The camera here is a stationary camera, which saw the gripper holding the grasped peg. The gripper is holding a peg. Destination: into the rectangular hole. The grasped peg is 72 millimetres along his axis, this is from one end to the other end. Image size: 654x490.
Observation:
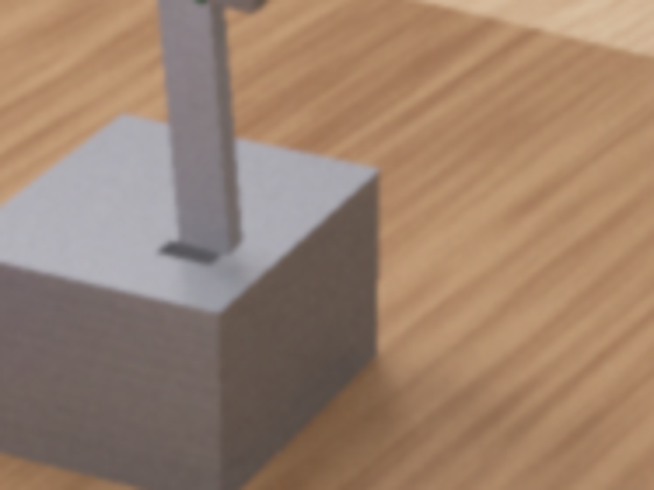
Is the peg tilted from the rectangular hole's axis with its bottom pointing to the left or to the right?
right
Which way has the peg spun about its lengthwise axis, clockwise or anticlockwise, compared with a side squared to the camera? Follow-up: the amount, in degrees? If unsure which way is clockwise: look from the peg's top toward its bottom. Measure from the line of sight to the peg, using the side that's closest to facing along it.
Hard to tell from this view: probably between 47° clockwise and 18° clockwise. A closer look or another angle would help.
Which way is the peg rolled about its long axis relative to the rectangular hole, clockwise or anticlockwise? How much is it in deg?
Can't tell exactly from this view: somewhere between 20° clockwise and 9° anticlockwise. A closer look or another angle would help.
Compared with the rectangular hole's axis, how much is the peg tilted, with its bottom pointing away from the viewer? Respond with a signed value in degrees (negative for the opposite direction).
10
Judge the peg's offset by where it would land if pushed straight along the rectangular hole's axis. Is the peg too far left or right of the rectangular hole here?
right
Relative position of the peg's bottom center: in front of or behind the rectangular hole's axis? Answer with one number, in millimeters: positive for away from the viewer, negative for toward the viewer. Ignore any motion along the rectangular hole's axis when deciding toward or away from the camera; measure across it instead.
-1.6
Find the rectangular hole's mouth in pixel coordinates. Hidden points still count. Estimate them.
(189, 252)
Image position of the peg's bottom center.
(210, 241)
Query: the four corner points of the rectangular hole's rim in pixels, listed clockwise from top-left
(154, 252), (169, 240), (224, 252), (209, 265)
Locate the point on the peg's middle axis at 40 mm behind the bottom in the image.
(194, 45)
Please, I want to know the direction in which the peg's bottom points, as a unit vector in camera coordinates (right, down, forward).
[0.03, 0.79, 0.61]
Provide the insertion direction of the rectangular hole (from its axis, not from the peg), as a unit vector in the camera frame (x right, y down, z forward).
[-0.02, 0.89, 0.46]
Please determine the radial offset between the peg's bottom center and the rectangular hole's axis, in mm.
4.0 mm
